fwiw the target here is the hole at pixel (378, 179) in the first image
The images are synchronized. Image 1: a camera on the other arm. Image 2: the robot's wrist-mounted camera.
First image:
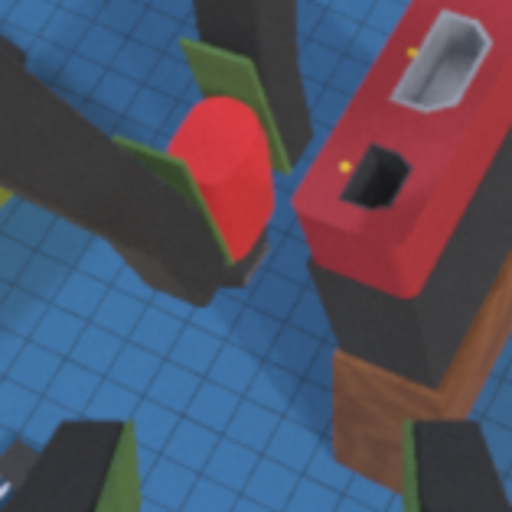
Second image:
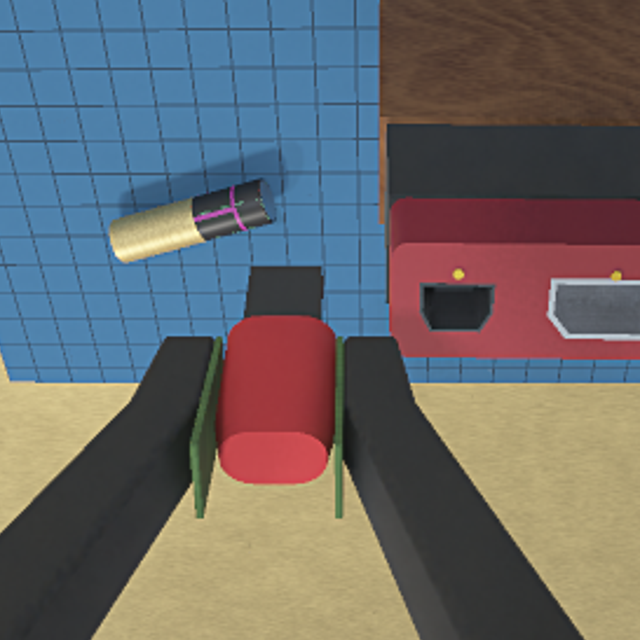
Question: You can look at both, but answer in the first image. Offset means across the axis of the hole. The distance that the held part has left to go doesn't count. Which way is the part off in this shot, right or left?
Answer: It's off to the left.
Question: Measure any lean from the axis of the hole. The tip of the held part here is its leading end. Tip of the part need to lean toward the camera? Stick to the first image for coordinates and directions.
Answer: Yes
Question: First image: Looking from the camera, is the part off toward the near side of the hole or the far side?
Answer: Near side
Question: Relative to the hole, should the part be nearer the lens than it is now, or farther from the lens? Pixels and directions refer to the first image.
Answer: Farther
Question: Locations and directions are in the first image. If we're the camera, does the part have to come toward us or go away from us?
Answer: away from us
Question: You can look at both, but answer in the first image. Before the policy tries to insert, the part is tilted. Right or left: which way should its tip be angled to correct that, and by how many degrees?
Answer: Right, 8 degrees
